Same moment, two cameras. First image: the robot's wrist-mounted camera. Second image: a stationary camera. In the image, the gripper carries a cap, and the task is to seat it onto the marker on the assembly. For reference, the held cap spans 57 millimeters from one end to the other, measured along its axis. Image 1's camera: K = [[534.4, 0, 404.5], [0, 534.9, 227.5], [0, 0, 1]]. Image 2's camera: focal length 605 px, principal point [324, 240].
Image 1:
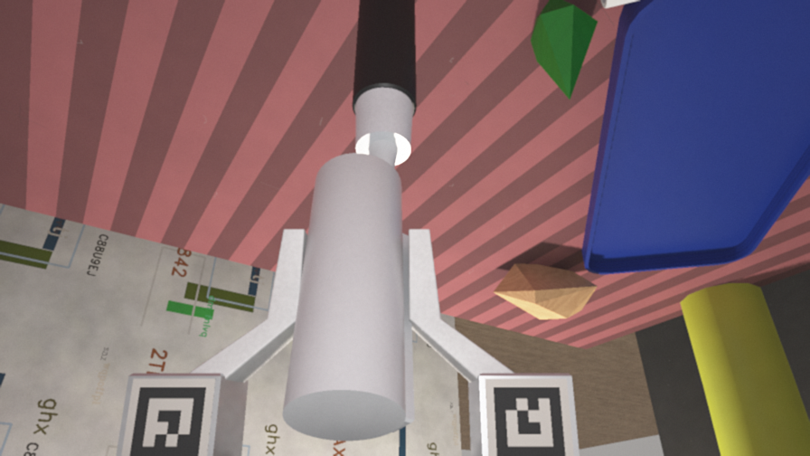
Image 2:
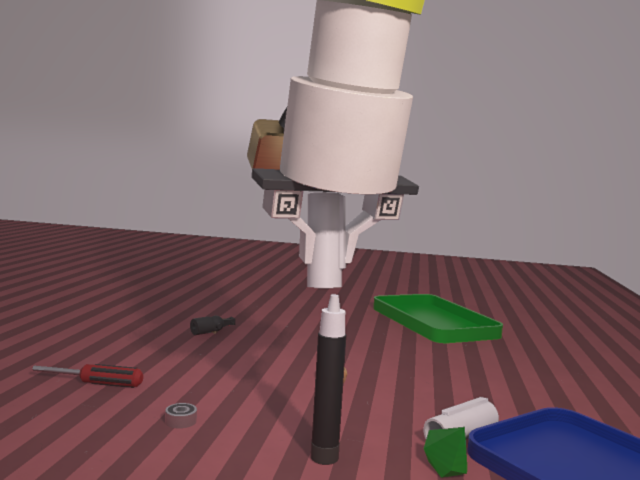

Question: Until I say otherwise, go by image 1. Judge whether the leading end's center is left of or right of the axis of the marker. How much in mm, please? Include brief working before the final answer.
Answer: Leading end at [358, 185], marker at [382, 179]
Gap along the axis ≈ 4.4 mm
Pushed straight on, it lands at [359, 170]
Its miss has a component of 23.3 px left
Scale that way ≈ 4.07 px/mm
Offset = 23.3 / 4.07 = 5.7 mm
Final answer: left, 5.7 mm
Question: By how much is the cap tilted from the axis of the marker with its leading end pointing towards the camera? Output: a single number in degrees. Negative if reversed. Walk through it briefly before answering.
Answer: If it were straight, the cap would be seen about 54° from end-on
It's seen about 43° from end-on
Its back end leans 54 - 43 = 11° closer to the camera, so its leading end points farther from the camera
Final answer: -11
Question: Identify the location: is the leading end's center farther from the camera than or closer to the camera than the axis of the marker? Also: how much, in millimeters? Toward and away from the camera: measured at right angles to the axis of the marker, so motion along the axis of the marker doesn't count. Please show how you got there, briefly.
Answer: Image 1: leading end at [358, 185], marker at [382, 179]
Image 2: leading end at [324, 287], marker at [334, 295]
Let g be the gap along the axis, d the offset away from image 1's camera, and s the offset to the right in image 1
s ≈ -5.7 mm
In image 1 it looks 1.6 mm out along the axis: 0.8 g + 0.59 d + 0.02 s = 1.6
In image 2 it looks 4.5 mm out along the axis: 0.97 g - 0.21 d + 0.08 s = 4.5
Solving: g = 4.4 mm, d = -3.1 mm
Final answer: closer, 3.1 mm
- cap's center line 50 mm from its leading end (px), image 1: [346, 380]
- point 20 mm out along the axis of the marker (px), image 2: [336, 263]
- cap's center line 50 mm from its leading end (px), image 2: [324, 205]
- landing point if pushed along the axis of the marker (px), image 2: [324, 294]
